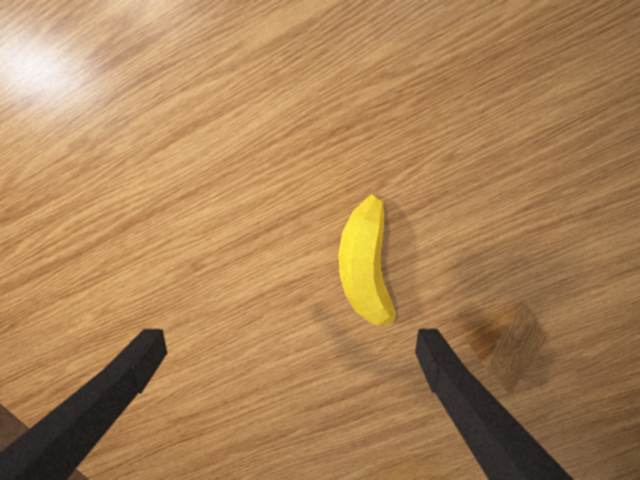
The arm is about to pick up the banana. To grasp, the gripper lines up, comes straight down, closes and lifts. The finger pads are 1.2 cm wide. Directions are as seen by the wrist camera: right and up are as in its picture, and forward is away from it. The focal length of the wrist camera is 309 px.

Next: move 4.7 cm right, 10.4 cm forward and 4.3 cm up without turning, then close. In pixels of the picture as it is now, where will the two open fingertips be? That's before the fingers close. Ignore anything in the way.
[299, 237] and [436, 237]

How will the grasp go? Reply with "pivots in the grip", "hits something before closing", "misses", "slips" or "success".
success
